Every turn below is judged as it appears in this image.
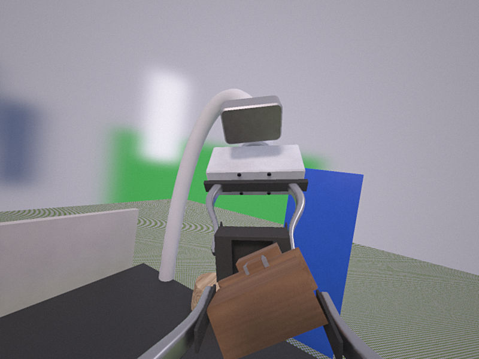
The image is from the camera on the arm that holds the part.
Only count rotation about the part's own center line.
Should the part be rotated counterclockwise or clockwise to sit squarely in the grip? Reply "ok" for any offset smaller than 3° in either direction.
Clockwise
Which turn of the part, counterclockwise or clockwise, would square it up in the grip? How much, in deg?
Clockwise, 24°
